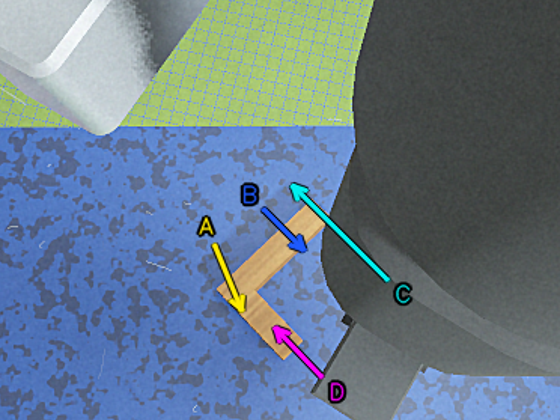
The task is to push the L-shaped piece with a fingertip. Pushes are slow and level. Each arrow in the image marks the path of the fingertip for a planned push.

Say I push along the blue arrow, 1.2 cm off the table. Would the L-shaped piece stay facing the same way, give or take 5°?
No.
